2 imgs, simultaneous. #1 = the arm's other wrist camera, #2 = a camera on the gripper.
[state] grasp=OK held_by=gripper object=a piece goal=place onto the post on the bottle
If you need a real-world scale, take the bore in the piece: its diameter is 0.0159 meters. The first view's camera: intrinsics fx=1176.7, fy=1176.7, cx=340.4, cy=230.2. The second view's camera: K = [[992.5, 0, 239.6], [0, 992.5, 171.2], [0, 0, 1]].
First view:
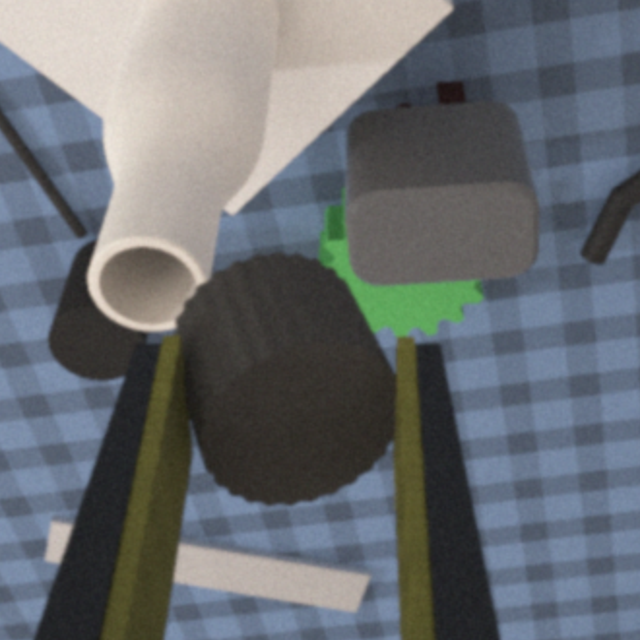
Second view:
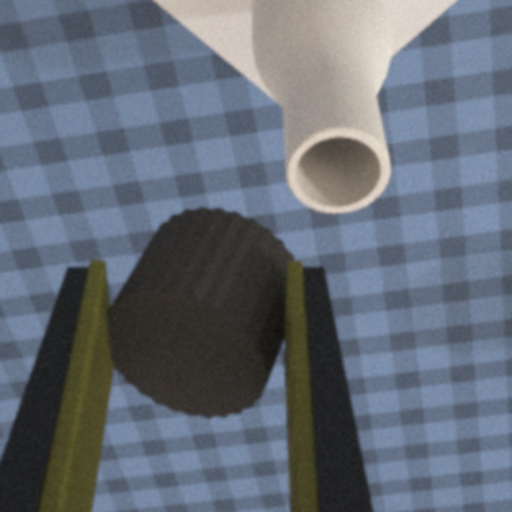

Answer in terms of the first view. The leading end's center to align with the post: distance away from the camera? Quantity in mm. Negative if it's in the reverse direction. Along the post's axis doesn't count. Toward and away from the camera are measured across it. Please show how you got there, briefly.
The first view: leading end at (266, 332), post at (147, 286)
The second view: leading end at (225, 270), post at (338, 172)
Let g be the gap along the axis, d the offset away from the first view's camera, and s the offset to the right in the first view
s ≈ 14.9 mm
In the first view it looks 2.2 mm out along the axis: 0.62 g + 0.78 d - 0.06 s = 2.2
In the second view it looks 11.3 mm out along the axis: 0.57 g - 0.77 d - 0.29 s = 11.3
Solving: g = 15.8 mm, d = -8.6 mm
Final answer: 8.6

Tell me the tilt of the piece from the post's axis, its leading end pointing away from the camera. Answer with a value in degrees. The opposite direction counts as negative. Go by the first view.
5

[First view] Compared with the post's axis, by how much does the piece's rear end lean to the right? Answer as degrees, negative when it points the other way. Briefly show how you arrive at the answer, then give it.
Leading end at (266, 332)
10 mm back along its center line: (288, 387)
If it were straight, that would be at (260, 392)
The difference has a component of 26.5 px to the right
At about 9.32 px/mm, that's 26.5 / 9.32 = 2.8 mm
Its rear end leans asin(2.8 / 10) = 16° that way, so its leading end points to the left
Final answer: 16
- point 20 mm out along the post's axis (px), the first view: (122, 392)
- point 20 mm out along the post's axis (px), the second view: (349, 260)
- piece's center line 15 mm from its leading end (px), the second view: (187, 348)
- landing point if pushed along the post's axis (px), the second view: (227, 202)
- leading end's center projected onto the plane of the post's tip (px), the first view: (273, 252)
